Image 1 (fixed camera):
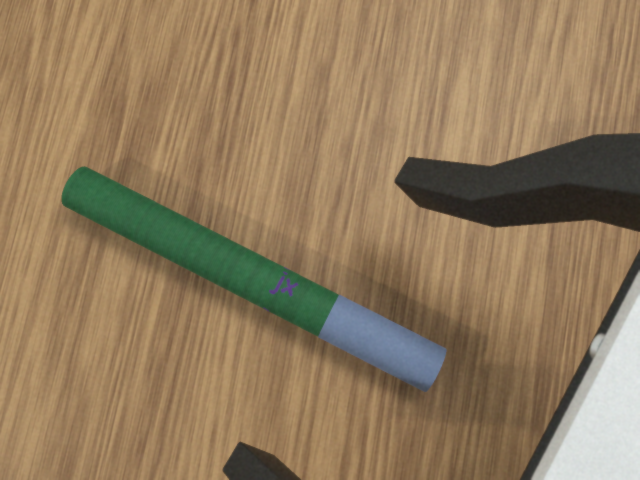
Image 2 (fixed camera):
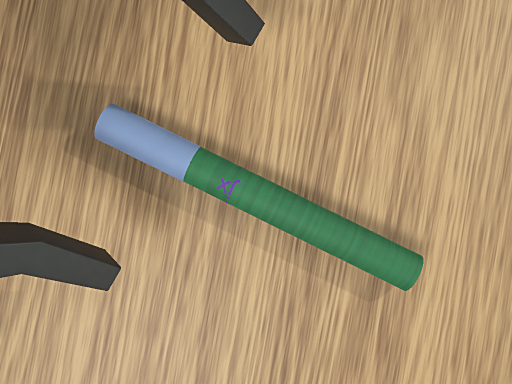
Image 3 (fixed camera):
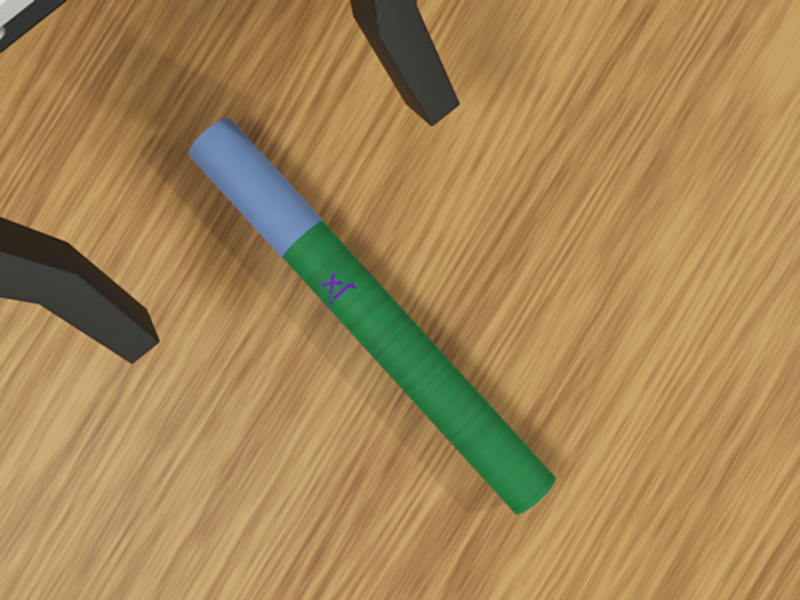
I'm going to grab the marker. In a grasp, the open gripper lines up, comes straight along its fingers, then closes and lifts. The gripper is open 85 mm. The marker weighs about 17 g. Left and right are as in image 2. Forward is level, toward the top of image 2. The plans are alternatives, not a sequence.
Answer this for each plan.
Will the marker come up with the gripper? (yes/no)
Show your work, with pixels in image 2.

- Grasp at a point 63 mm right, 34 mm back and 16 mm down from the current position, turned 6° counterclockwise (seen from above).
Open fingertips: (305, 351) and (396, 142)
Their height above the table: 25 mm
Way in: clear.
Between the pads: nothing. They close 5 mm to the side of it.
Answer: no

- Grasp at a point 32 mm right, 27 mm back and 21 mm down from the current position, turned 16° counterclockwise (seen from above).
Open fingertips: (240, 332) and (296, 119)
Their height above the table: 19 mm
Way in: clear.
The fingers overlap it by 4 mm from their tips.
They meet a corner or a slope.
That's too steep for friction to hold.
Answer: no
